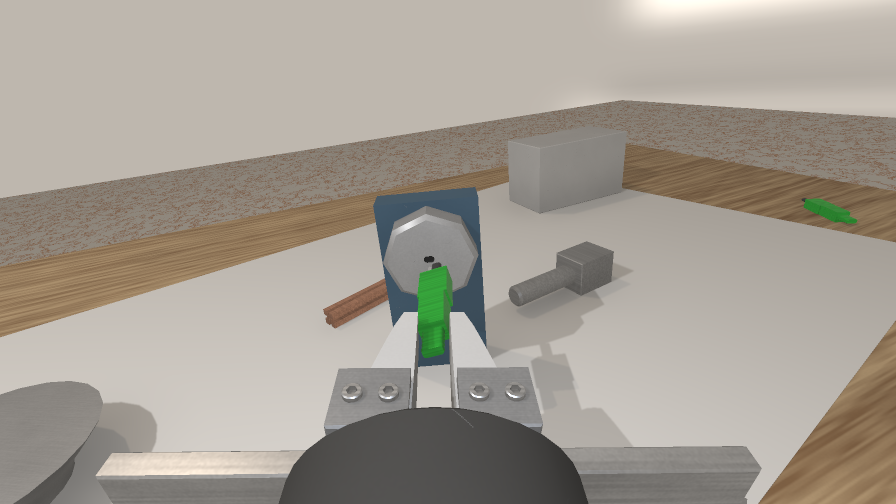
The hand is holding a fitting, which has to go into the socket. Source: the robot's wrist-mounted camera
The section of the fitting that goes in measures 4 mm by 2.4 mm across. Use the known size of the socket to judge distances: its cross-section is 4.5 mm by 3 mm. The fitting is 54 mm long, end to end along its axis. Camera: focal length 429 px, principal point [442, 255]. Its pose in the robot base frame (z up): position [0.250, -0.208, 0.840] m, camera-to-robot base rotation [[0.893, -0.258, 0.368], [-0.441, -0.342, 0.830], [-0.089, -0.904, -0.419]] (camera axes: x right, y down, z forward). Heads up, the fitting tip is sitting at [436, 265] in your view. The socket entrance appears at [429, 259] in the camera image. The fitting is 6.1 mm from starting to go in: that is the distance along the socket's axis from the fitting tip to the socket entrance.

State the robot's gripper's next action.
Tilt the fitting's rear end 3° closer to the camera, pivoting on its leading end. Roll it 13° clockwise, as seen from its rear end. Move the fitting 3 mm left. Then push it straight in.

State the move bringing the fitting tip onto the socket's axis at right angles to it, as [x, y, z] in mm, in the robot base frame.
[-2.8, 1.3, 0.0]

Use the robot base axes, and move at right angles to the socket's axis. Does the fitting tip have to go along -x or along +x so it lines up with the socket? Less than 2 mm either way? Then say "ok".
-x

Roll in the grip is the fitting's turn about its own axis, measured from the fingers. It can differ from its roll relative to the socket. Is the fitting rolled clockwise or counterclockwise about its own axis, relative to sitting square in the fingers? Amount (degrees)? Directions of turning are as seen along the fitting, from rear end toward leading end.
Hard to tell from this view: probably between 1° counterclockwise and 29° counterclockwise. A closer look or another angle would help.

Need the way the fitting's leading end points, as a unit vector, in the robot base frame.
[0.45, 0.89, 0.05]
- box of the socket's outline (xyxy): [423, 256, 434, 262]
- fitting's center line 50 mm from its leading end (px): [433, 344]
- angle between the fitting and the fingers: 3°
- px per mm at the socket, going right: 2.4
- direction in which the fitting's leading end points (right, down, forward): [0.01, -0.47, 0.89]
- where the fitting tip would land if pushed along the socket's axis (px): [436, 258]
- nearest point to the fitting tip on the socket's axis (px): [429, 265]
